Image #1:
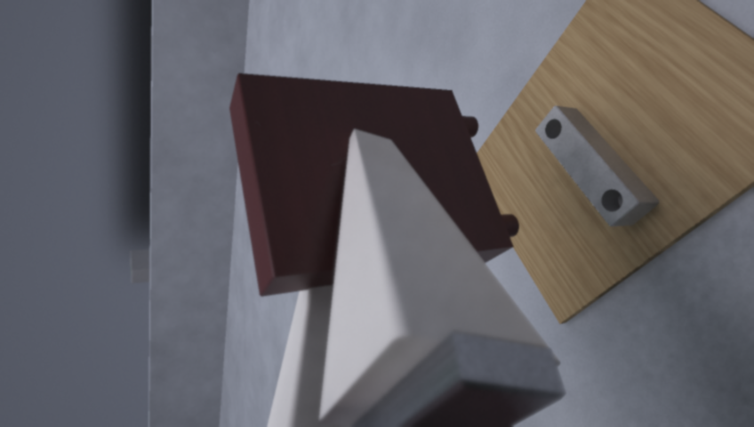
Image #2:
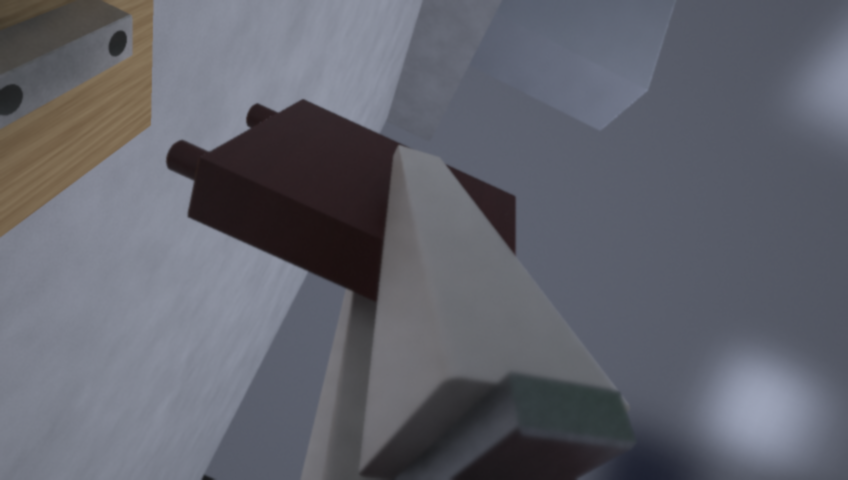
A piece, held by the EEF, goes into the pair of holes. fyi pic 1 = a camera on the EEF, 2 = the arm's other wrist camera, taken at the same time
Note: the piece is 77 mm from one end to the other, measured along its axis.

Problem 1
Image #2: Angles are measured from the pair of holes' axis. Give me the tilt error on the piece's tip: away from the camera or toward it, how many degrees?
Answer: Away from the camera, 2.3°
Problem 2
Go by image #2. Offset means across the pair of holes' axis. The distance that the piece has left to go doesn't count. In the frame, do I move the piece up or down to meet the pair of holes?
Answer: down
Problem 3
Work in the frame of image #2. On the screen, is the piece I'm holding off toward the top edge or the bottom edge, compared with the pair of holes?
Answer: top
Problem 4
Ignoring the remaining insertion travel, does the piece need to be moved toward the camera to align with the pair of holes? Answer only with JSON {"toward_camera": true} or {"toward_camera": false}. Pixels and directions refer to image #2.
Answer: {"toward_camera": false}
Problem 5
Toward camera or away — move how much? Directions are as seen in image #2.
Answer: 4.8 mm away from the camera.
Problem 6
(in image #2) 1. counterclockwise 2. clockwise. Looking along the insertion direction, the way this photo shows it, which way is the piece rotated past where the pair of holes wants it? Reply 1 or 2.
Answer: 2
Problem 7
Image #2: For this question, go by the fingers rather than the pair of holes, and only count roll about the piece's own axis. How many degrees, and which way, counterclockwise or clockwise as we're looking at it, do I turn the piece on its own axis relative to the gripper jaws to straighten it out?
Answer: 13.8 degrees counterclockwise
